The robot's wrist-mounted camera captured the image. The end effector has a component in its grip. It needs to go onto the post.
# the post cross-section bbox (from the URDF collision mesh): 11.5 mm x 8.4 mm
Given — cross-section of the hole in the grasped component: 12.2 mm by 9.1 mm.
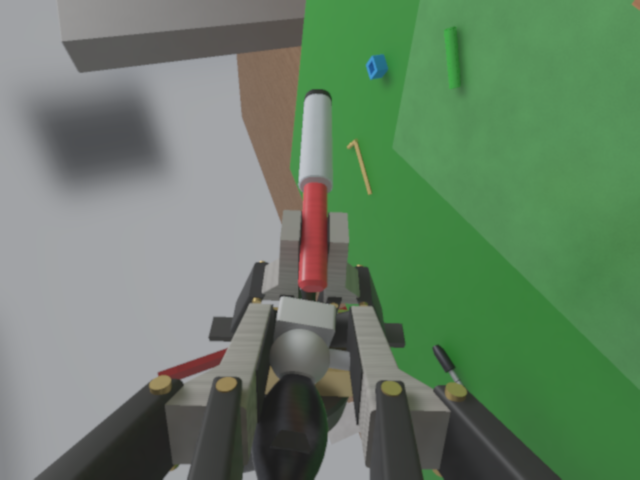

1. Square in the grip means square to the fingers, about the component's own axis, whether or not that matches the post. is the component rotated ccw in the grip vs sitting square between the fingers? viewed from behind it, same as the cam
no
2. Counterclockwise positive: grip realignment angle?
+8°
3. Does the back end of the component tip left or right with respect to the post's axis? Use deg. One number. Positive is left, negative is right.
4
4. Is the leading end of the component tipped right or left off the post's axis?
Right
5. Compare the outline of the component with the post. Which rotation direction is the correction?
Counterclockwise
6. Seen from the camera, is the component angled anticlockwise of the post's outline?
No
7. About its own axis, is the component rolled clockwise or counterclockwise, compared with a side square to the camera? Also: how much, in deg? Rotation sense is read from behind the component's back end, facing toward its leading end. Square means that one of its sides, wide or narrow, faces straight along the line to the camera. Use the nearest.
Clockwise, 4°
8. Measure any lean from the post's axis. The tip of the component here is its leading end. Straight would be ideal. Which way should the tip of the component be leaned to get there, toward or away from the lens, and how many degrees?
Toward the lens, 9°
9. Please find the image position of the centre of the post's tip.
x=312, y=288
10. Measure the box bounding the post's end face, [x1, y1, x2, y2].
[302, 285, 323, 292]
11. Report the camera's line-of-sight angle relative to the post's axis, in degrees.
61°
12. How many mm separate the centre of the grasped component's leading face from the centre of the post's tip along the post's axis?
10.5 mm
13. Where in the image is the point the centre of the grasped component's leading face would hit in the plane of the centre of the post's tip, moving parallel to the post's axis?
x=306, y=288
